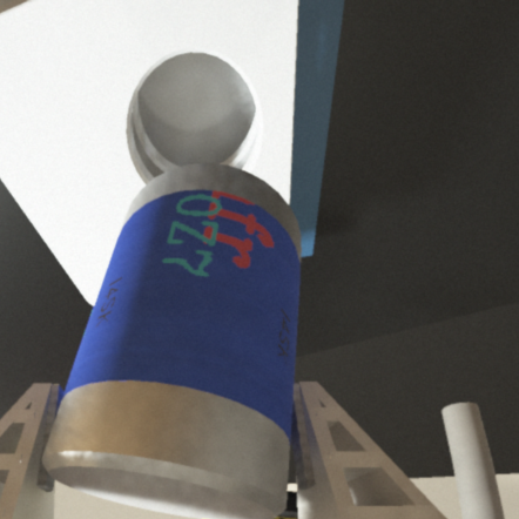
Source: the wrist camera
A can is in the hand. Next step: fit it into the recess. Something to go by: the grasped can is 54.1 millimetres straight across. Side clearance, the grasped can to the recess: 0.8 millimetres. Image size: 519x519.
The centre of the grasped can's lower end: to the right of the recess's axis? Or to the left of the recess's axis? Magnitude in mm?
right, 9.1 mm
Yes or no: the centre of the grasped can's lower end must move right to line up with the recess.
no
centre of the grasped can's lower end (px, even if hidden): [209, 254]
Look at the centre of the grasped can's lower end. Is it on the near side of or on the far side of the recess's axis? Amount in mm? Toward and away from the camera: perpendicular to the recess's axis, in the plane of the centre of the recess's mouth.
near side, 13.3 mm
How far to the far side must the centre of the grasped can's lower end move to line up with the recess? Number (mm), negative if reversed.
13.3
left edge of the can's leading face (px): [130, 242]
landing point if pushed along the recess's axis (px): [218, 106]
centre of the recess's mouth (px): [193, 143]
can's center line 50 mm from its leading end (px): [180, 397]
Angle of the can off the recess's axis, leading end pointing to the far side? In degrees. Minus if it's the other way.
0
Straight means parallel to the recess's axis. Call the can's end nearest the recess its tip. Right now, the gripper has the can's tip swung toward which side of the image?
Right
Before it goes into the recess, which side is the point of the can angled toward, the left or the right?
It's angled toward the right.
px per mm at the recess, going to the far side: 2.6
